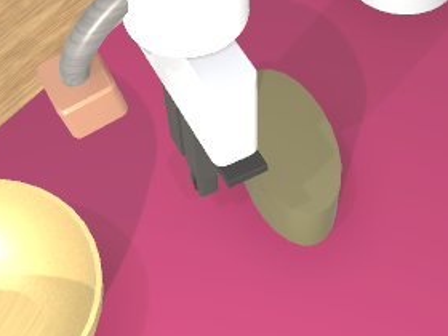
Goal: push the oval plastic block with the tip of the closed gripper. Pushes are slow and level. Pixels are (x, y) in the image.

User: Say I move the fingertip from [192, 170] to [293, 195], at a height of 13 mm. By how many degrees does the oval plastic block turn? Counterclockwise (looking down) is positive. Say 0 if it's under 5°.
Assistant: 29
